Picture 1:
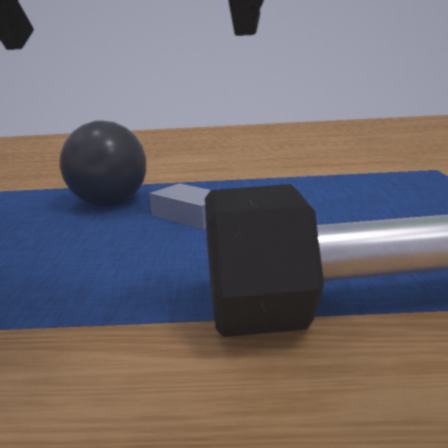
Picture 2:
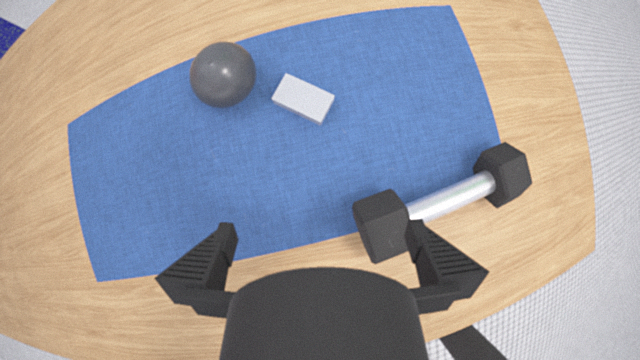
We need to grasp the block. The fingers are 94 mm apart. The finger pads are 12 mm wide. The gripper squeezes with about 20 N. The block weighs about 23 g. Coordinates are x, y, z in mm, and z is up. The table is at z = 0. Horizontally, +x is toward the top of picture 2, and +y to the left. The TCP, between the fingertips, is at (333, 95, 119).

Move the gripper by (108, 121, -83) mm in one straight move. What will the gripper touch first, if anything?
The ball
